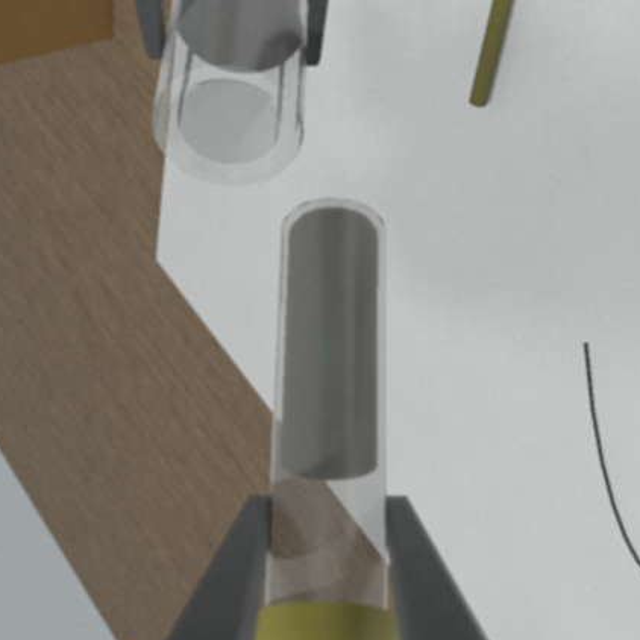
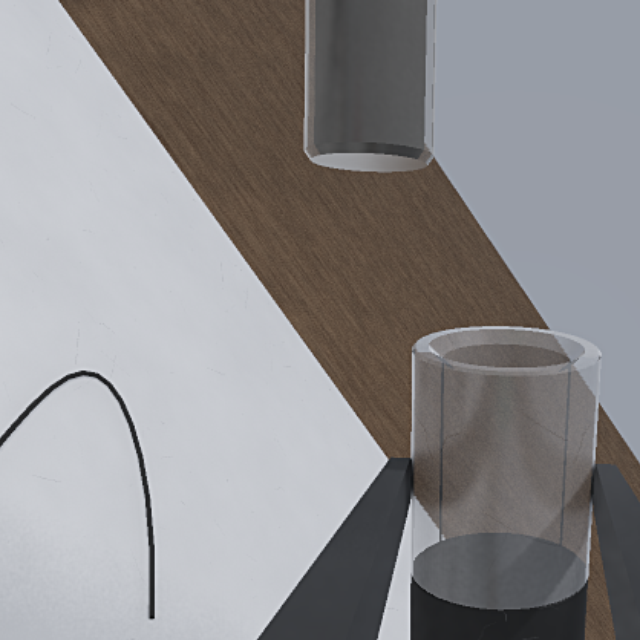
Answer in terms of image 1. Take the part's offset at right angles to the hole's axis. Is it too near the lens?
Yes
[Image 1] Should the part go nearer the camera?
No
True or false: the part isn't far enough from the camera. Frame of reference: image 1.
True
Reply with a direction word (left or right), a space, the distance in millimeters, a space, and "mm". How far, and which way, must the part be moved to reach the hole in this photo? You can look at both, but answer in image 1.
left 15.8 mm
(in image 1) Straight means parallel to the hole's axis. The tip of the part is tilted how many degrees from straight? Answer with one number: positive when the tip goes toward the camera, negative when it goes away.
+14°
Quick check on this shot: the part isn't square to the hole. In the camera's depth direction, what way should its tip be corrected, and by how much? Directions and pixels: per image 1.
Away from the camera, 14°
